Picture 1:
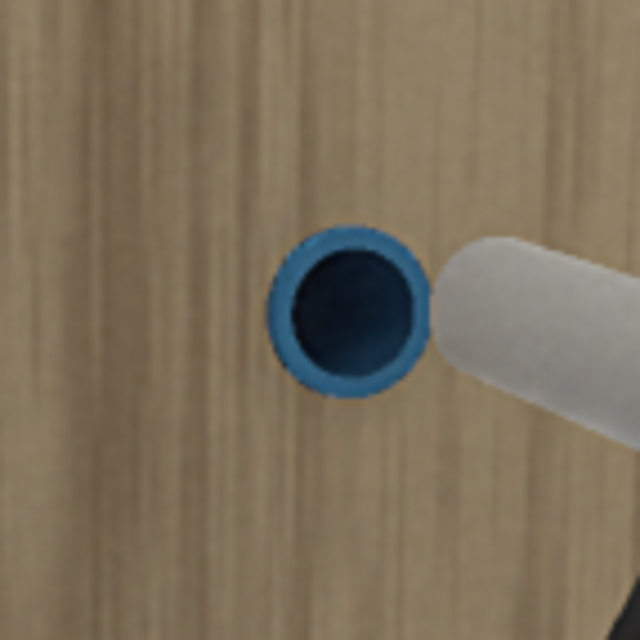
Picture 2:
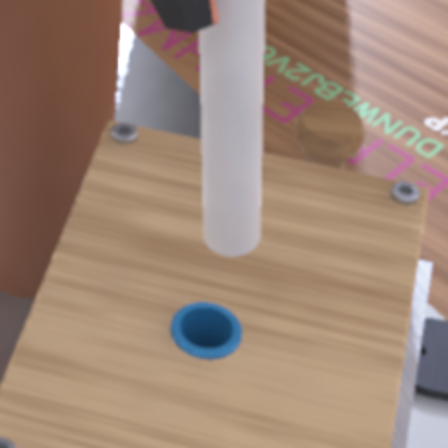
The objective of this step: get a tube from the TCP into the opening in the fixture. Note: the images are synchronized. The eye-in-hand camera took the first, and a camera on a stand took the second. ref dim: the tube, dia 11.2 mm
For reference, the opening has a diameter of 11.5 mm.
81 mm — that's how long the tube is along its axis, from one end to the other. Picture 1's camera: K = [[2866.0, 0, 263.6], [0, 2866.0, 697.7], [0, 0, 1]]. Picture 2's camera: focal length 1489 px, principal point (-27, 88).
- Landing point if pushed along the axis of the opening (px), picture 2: (216, 337)
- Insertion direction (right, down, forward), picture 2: [0.01, 0.77, 0.64]
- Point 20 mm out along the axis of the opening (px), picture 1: (425, 331)
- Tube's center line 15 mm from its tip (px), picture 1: (577, 339)
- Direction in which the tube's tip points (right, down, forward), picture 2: [0.12, 0.73, 0.67]
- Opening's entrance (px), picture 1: (353, 313)
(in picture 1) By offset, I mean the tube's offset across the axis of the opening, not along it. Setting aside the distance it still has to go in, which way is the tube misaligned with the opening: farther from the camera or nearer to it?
Farther
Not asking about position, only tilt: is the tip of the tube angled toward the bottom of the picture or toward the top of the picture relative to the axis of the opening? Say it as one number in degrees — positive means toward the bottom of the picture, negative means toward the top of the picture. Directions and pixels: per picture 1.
-4
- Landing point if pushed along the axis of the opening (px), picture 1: (375, 283)
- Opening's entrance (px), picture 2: (206, 327)
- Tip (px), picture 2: (231, 235)
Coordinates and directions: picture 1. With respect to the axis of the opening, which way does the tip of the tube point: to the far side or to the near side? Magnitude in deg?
5° to the near side
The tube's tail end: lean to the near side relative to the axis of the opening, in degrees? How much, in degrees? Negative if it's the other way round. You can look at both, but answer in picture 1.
-5
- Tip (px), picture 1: (494, 307)
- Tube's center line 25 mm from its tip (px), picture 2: (231, 146)
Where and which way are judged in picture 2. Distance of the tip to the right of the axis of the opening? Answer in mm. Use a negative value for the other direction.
2.4
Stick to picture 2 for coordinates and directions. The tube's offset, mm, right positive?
2.4 mm
